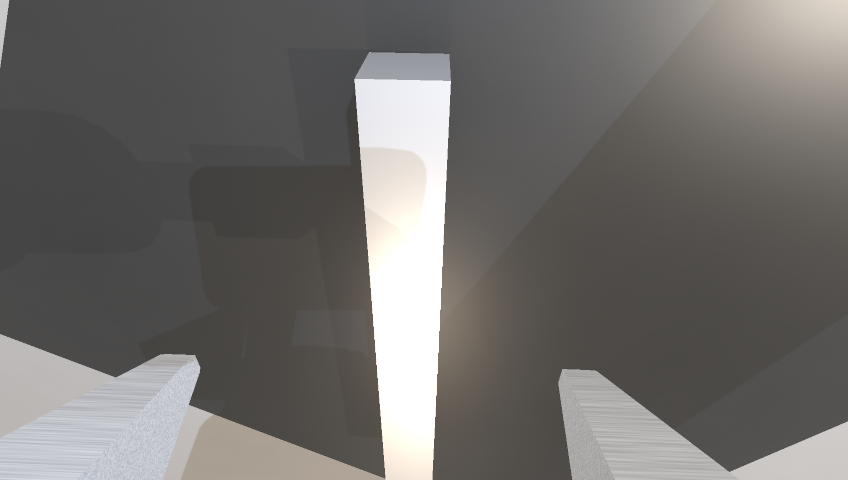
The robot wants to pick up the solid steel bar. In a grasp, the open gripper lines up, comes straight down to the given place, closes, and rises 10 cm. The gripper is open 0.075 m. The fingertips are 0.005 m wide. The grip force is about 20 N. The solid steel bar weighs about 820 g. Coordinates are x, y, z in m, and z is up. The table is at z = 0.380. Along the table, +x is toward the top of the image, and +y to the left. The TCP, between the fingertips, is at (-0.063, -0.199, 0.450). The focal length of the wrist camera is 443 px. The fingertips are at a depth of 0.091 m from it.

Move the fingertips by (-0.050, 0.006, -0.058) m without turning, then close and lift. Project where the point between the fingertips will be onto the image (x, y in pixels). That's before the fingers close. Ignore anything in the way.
(388, 327)

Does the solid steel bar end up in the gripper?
Yes.

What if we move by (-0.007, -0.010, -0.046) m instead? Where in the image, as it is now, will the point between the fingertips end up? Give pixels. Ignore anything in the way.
(429, 257)
